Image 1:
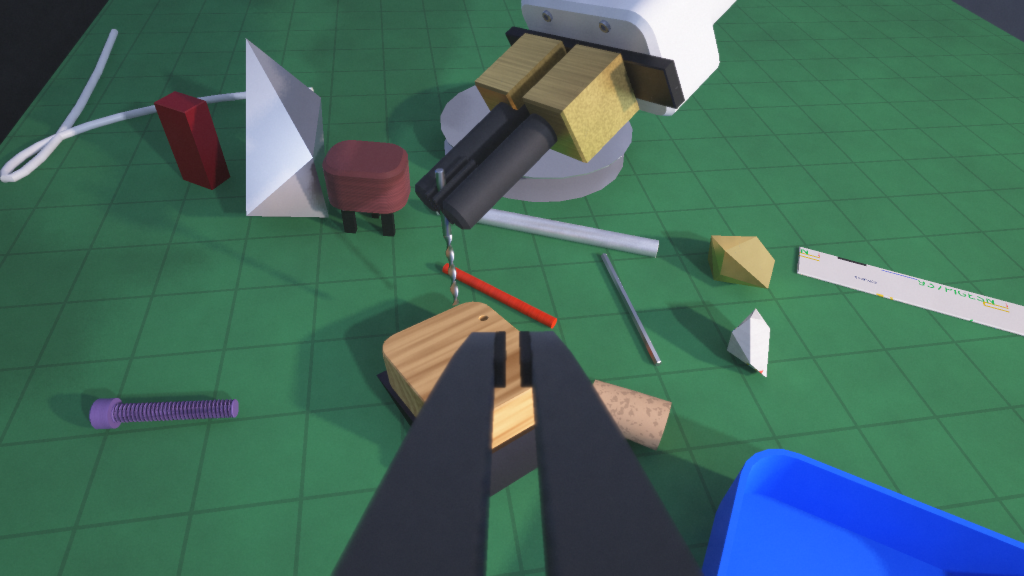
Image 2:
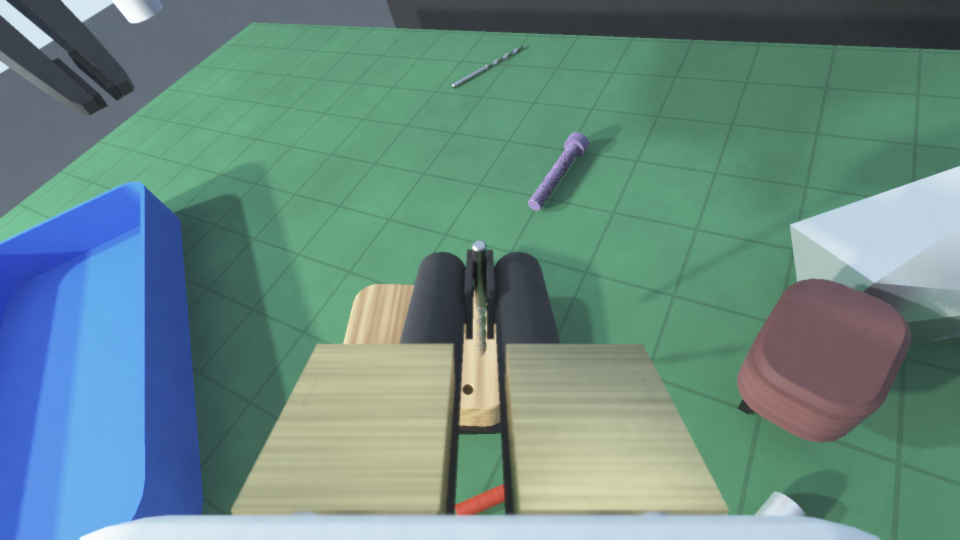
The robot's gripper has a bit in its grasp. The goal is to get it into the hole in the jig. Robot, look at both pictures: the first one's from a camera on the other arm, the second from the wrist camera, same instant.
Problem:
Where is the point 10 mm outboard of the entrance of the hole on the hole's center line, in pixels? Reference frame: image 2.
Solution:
(467, 378)

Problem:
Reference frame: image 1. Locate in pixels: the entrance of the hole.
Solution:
(483, 317)

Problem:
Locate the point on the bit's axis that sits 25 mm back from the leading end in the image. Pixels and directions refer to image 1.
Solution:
(449, 255)

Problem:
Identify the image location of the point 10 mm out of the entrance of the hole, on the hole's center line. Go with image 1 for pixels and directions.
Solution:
(481, 300)

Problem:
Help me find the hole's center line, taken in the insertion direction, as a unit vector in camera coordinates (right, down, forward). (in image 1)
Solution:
[0.07, 0.82, 0.57]

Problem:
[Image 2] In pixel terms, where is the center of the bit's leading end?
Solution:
(481, 351)

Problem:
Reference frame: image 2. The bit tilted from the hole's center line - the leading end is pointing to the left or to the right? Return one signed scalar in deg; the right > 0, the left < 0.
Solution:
1

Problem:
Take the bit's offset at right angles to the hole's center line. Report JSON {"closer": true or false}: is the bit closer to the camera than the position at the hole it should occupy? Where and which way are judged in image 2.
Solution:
{"closer": false}

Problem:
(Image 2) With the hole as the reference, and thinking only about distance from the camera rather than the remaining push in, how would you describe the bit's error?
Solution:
Further from the camera than the target

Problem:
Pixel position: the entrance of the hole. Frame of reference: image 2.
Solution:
(468, 389)

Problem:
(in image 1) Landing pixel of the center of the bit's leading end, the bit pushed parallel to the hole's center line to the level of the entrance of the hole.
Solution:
(458, 322)

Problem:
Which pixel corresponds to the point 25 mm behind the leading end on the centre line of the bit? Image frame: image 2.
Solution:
(480, 318)

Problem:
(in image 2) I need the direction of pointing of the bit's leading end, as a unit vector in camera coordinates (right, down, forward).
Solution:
[0.01, 0.58, 0.82]

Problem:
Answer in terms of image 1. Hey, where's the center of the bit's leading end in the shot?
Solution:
(455, 303)

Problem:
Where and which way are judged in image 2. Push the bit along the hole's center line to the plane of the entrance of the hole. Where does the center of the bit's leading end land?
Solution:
(481, 364)

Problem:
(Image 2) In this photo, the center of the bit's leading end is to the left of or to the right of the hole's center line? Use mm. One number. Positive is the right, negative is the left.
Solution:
5

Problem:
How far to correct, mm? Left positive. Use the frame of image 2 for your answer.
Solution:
5 mm
